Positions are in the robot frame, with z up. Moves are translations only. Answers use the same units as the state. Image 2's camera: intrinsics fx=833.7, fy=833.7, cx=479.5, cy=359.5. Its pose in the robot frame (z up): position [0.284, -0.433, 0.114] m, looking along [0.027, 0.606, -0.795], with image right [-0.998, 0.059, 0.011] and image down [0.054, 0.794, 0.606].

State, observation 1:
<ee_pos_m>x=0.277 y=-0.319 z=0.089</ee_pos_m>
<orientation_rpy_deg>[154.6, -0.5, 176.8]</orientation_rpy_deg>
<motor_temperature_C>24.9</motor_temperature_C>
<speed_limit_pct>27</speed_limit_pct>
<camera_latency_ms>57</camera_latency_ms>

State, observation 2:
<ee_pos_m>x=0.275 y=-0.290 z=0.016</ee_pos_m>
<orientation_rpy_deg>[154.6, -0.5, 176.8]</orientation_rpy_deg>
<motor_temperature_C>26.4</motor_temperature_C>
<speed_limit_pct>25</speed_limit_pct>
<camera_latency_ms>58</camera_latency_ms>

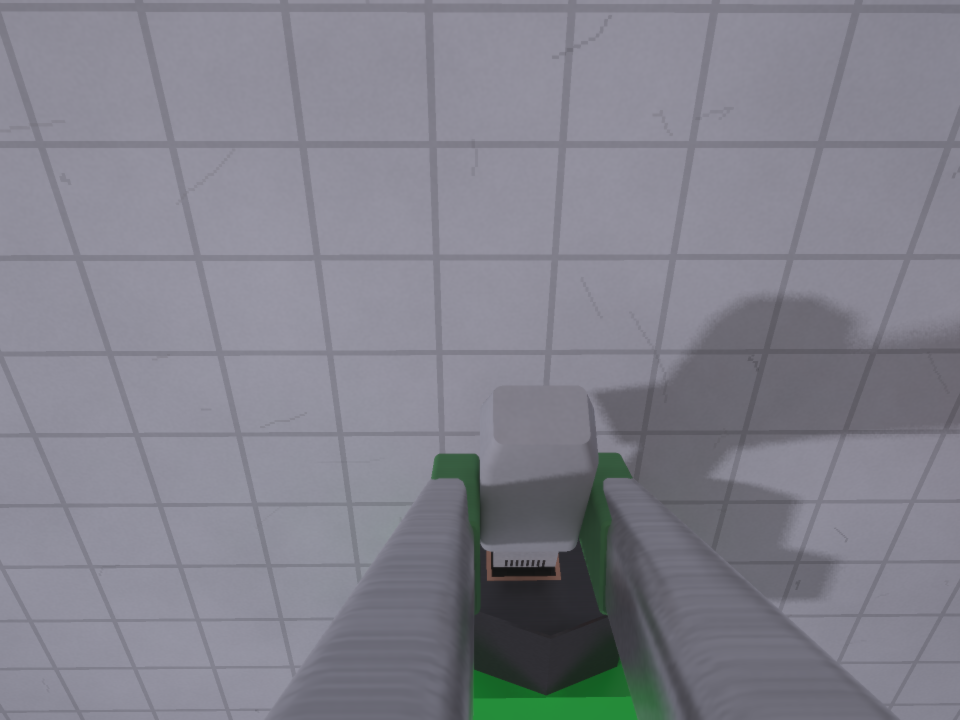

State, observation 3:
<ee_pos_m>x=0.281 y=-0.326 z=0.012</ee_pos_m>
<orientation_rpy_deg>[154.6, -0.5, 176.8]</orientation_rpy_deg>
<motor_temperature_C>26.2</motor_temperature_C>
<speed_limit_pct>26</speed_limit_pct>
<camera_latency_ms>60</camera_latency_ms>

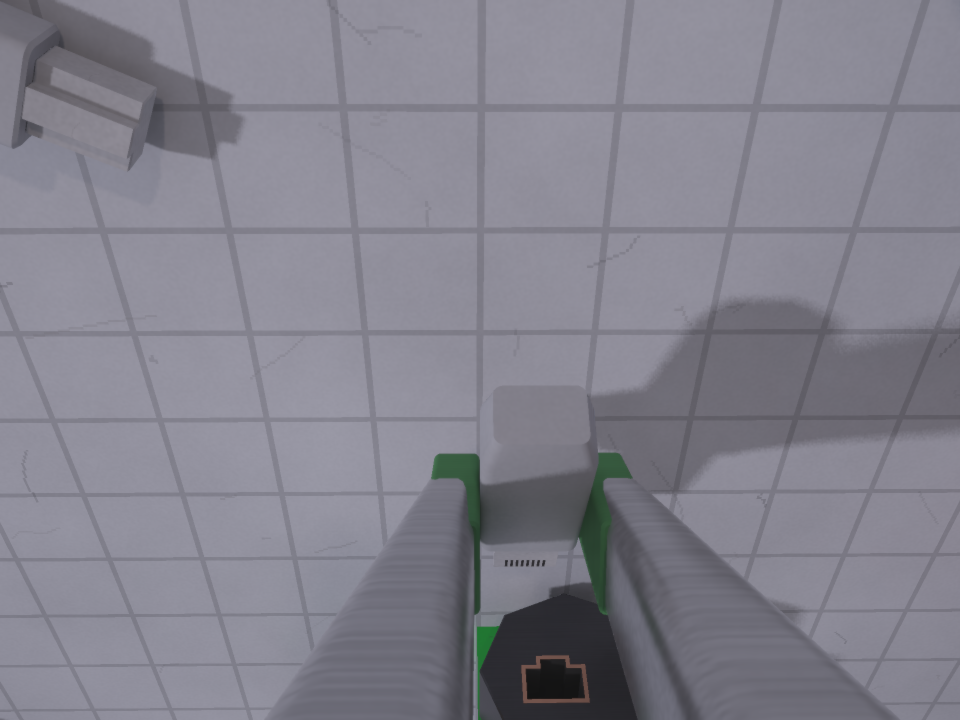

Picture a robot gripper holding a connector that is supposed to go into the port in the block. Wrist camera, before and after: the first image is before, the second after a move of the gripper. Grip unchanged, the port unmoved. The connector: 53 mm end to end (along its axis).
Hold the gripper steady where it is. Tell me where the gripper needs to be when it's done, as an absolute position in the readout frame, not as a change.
x=0.281 y=-0.326 z=0.012
